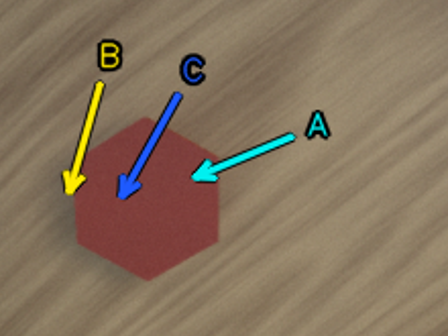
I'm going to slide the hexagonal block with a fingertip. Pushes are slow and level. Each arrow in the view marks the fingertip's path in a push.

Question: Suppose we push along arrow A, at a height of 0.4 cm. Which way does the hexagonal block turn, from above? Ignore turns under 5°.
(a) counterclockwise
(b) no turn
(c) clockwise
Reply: b
